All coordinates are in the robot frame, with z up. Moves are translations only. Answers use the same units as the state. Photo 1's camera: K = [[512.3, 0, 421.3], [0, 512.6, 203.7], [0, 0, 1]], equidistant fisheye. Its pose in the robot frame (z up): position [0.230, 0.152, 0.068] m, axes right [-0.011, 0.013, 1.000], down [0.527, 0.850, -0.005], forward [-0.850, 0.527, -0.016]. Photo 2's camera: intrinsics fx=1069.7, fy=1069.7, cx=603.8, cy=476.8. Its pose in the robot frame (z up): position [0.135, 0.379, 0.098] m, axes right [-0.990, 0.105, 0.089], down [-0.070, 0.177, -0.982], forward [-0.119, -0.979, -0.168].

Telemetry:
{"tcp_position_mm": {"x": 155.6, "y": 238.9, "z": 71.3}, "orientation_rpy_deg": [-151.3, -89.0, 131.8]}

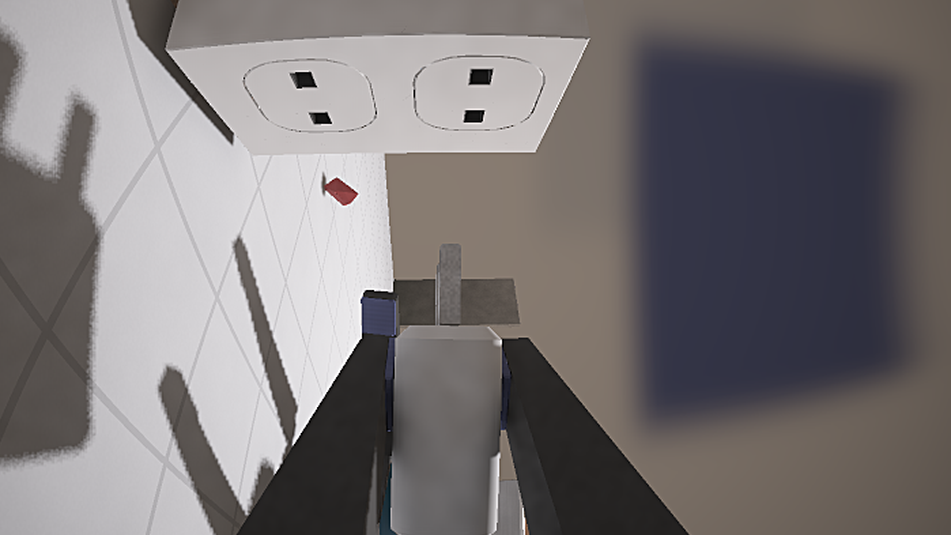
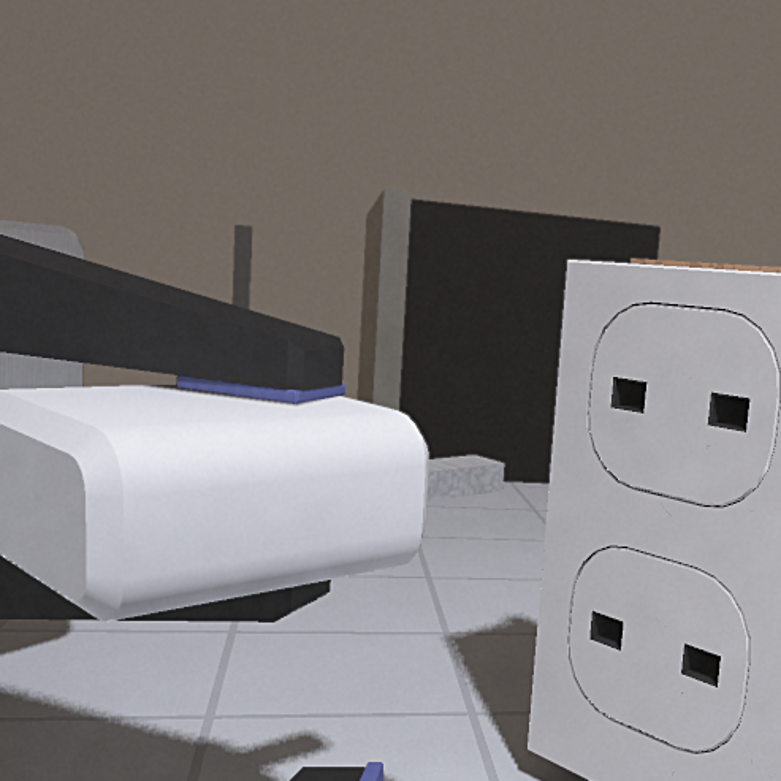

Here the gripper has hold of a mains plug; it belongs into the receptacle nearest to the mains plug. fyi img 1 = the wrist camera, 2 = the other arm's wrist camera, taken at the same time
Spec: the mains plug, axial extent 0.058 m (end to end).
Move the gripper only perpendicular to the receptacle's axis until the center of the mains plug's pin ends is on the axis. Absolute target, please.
{"x": 149.7, "y": 245.5, "z": 80.1}
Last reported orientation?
[-151.3, -89.0, 131.8]
